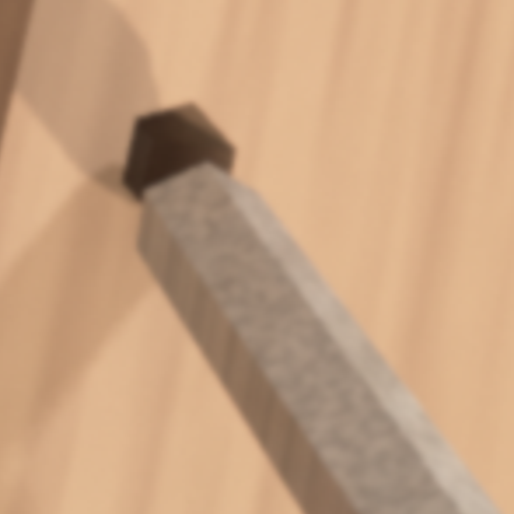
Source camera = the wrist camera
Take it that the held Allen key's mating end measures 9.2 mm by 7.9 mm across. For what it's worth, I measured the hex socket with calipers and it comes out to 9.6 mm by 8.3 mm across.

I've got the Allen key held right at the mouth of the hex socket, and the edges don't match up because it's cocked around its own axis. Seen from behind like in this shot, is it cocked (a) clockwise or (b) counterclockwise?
b
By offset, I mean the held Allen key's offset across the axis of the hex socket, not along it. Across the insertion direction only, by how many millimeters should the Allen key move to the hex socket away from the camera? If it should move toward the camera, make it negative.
+1.7 mm
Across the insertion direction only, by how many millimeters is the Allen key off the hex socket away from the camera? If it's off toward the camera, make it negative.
-1.7 mm
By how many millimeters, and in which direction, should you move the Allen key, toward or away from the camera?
1.7 mm away from the camera
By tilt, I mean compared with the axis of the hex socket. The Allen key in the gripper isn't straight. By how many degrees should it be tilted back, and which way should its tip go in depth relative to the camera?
7°, tip toward the camera
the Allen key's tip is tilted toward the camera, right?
no
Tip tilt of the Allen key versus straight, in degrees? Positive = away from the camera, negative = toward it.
+7°
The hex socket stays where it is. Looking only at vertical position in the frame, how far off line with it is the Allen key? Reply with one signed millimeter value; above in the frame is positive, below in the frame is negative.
-3.4 mm
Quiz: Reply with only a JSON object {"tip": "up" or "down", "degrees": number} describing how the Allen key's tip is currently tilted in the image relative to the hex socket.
{"tip": "up", "degrees": 28}
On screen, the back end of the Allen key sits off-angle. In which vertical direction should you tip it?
Up
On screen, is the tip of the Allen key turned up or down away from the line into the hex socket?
up
